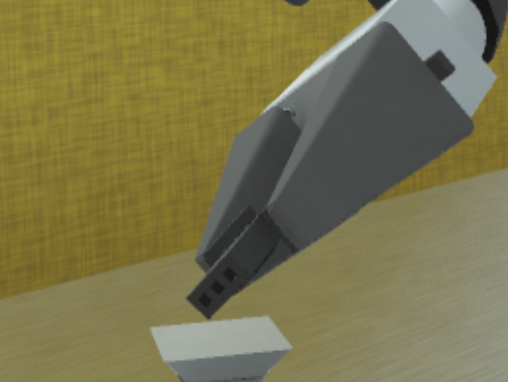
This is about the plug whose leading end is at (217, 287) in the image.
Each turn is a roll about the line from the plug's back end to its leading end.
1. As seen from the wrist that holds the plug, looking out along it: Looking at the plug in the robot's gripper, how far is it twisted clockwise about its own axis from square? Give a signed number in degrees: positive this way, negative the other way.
9

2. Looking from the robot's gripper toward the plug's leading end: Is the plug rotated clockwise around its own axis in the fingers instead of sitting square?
Yes

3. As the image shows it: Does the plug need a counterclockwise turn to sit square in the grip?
No
